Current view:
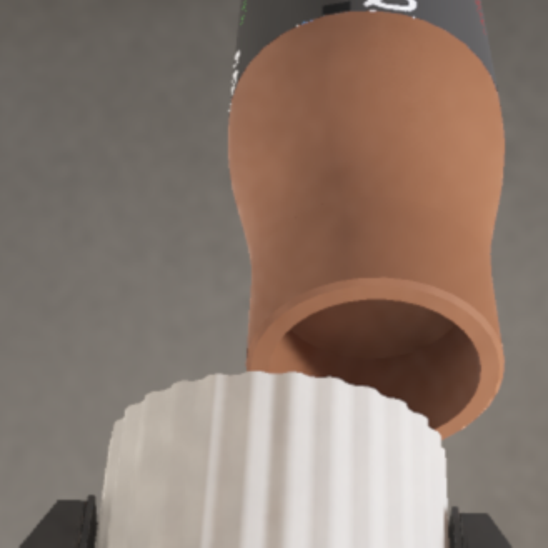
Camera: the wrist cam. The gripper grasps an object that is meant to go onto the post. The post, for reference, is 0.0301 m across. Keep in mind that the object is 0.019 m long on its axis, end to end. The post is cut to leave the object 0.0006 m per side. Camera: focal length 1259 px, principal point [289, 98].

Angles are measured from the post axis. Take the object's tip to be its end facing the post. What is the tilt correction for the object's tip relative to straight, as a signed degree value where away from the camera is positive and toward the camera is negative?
+12°
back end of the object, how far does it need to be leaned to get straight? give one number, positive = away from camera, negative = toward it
-12°
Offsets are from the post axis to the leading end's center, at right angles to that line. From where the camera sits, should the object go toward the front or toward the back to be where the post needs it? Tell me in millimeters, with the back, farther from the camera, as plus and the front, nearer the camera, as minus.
+3.1 mm
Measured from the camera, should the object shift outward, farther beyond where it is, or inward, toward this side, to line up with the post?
Outward
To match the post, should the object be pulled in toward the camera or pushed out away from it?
Pushed out
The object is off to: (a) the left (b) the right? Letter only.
a
